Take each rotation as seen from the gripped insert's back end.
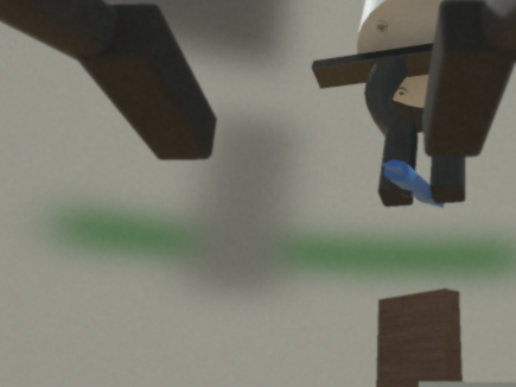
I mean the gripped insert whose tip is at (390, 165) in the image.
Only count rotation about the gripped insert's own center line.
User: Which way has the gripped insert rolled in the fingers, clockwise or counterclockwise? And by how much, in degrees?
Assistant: Counterclockwise, 18°
